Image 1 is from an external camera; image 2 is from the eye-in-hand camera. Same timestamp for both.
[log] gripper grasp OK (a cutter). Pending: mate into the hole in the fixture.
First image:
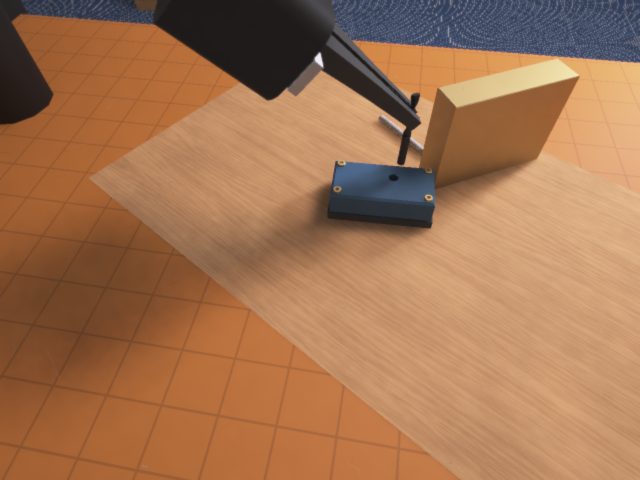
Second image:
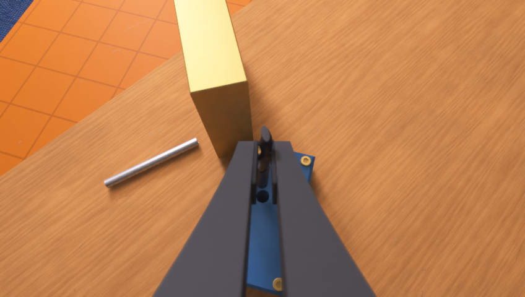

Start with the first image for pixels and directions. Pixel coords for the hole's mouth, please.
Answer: [393, 177]
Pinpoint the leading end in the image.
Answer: [400, 163]
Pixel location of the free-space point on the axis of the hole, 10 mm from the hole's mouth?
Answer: [395, 168]
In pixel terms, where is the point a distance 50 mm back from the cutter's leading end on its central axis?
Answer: [412, 110]
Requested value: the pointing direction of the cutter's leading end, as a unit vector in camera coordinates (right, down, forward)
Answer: [-0.01, 0.58, 0.81]
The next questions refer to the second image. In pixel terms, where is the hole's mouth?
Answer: [262, 196]
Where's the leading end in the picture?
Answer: [262, 183]
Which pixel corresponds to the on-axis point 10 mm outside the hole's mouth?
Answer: [262, 192]
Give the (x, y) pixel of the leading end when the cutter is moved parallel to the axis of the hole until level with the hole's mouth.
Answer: [262, 189]
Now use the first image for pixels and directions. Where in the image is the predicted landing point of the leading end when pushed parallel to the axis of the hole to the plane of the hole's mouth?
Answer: [398, 176]
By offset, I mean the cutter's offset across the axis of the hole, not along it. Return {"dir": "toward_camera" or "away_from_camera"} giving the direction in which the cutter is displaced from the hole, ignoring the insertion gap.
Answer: {"dir": "away_from_camera"}
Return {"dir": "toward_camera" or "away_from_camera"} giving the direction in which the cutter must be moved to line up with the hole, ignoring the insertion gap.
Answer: {"dir": "toward_camera"}
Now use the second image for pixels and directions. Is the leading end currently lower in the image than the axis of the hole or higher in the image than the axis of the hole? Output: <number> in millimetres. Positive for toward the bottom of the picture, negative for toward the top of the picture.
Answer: -3.9
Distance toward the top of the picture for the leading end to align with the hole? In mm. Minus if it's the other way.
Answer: -3.9
